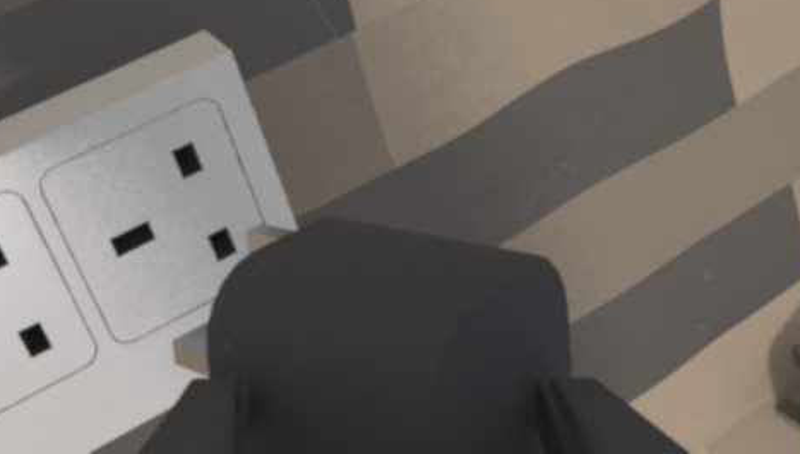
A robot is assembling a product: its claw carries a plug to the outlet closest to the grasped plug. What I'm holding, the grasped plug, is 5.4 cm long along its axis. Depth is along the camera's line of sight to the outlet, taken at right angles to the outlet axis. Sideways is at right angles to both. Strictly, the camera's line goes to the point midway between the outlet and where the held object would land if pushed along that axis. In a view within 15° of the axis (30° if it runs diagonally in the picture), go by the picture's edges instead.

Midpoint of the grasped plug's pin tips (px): [221, 323]
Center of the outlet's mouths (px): [165, 223]
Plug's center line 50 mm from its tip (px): [482, 408]
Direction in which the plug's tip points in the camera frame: [-0.74, -0.02, 0.67]
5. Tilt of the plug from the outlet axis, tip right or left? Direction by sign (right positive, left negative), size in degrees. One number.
-28.7
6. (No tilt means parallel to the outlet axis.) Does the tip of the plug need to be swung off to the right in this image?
Yes.
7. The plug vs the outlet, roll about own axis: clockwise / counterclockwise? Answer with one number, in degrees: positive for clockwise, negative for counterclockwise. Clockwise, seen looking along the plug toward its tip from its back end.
18.3
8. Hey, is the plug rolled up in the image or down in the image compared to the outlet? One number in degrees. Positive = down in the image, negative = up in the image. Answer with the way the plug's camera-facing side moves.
-18.3
